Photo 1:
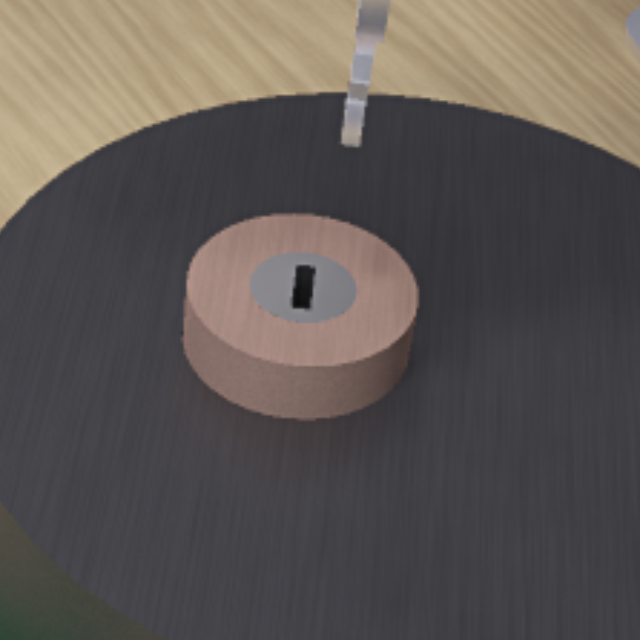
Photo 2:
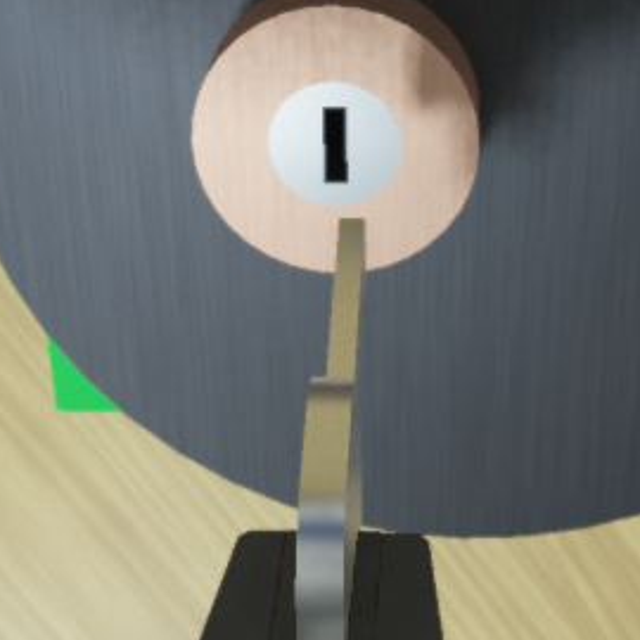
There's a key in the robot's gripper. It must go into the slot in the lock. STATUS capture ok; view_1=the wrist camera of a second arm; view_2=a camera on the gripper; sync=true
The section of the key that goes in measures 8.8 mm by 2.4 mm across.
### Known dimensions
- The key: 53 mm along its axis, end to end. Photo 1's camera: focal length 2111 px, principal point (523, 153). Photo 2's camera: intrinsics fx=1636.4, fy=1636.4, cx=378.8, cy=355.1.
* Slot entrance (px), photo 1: (303, 287)
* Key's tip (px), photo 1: (350, 138)
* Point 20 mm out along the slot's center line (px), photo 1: (317, 171)
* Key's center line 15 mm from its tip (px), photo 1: (362, 61)
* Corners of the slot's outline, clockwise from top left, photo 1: (296, 264), (316, 266), (310, 310), (290, 307)
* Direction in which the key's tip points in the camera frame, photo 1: [-0.16, 0.63, 0.76]
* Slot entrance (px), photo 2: (335, 145)
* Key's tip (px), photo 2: (354, 233)
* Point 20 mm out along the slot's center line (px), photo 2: (320, 225)
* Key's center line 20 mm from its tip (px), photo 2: (344, 379)
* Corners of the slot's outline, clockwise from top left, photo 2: (321, 106), (346, 106), (348, 183), (324, 182)
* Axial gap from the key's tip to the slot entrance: 24.9 mm
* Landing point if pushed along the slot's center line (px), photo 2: (368, 131)
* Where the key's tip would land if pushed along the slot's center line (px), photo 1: (331, 282)
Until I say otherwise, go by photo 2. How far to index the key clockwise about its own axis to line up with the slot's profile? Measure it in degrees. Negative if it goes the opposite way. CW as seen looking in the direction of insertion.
0.0
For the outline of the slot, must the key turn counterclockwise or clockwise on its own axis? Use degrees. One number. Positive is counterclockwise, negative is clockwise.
0.0
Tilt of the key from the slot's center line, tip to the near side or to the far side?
Near side
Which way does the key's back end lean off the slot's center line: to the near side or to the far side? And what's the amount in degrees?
12.9 degrees to the far side
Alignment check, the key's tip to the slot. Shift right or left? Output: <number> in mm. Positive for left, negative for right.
3.4
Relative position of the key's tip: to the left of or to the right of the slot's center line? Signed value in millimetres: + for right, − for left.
3.4
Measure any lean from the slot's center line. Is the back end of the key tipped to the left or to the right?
right
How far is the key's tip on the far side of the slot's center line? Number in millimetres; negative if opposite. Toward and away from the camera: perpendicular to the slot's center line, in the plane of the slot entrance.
-2.2
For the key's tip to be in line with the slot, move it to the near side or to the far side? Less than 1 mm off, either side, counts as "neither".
Far side
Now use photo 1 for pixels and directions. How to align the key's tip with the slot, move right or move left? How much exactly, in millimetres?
3.7 mm left
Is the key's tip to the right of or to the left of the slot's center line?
Right
